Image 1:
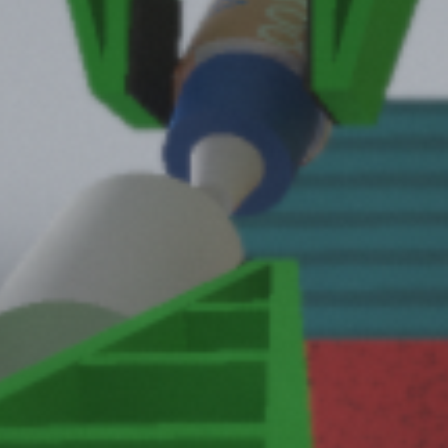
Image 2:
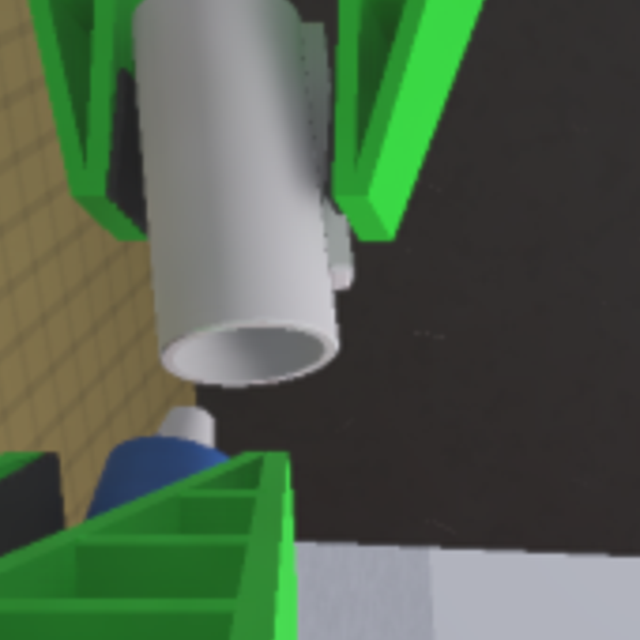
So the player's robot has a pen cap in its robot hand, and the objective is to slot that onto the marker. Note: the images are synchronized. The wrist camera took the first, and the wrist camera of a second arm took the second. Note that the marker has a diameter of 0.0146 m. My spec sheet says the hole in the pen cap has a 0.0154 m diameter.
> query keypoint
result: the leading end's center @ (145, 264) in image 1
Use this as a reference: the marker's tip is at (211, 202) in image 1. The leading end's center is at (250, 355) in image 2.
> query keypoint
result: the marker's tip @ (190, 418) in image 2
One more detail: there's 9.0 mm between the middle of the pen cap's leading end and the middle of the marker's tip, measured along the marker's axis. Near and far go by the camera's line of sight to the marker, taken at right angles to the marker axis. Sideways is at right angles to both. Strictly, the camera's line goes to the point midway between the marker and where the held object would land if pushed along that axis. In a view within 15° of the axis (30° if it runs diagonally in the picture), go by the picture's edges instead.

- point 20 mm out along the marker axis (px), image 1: (158, 328)
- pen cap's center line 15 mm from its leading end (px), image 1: (120, 313)
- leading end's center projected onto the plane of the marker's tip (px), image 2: (234, 424)
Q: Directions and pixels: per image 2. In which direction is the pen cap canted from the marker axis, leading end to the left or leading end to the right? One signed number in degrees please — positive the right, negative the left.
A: 16.7
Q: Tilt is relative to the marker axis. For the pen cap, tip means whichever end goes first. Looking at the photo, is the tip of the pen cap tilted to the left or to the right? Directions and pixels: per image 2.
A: To the right.
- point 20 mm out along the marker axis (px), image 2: (226, 271)
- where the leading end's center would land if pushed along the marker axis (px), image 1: (170, 210)
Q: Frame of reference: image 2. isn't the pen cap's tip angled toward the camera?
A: no
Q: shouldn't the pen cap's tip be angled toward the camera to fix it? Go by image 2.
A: yes
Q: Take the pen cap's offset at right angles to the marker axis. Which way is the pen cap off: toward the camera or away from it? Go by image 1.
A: Away from the camera, 3 mm.
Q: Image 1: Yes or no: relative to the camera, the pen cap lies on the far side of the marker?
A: Yes
